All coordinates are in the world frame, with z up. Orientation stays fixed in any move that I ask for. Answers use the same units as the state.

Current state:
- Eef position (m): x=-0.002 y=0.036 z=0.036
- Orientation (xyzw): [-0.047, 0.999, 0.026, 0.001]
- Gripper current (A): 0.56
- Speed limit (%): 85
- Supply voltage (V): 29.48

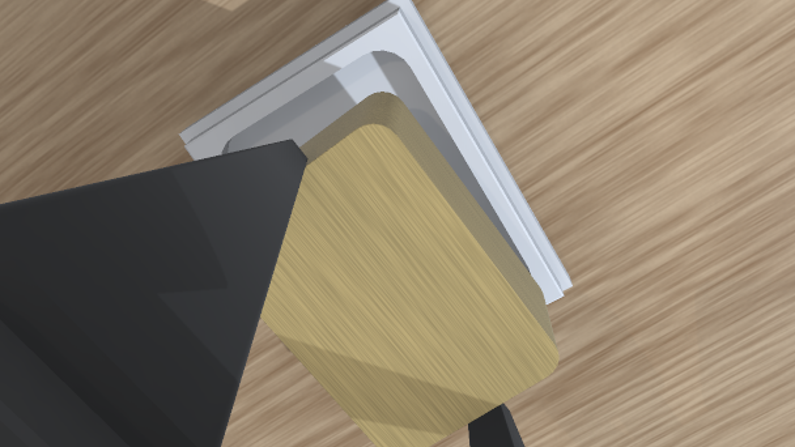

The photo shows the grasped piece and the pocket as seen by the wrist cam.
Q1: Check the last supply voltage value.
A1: 29.48 V
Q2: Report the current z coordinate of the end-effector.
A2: 0.036 m
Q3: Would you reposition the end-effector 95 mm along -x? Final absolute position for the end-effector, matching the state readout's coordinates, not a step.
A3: x=-0.097 y=0.036 z=0.036
